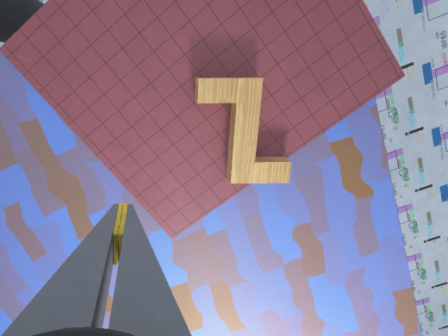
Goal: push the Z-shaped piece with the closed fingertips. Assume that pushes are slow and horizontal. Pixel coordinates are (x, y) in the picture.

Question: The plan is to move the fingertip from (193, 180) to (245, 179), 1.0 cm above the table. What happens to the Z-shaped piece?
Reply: It slides, and turns counterclockwise by about 15° (seen from above).

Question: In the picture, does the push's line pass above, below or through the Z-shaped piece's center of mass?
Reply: Below it

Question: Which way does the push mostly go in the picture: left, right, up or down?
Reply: right
